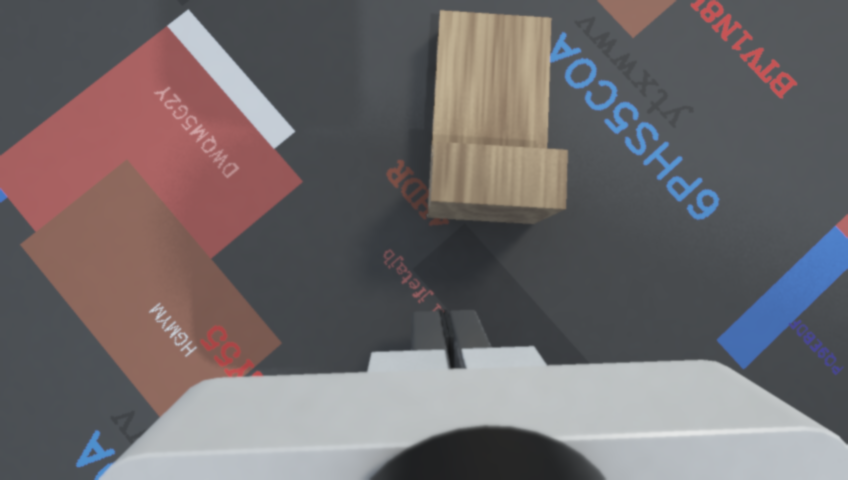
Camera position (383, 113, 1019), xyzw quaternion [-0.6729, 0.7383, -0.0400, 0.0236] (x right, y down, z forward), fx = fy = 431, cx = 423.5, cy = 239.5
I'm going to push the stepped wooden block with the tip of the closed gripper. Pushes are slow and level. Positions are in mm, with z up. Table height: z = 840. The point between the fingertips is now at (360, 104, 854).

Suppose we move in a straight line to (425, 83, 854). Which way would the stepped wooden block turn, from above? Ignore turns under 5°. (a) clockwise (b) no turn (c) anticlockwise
b
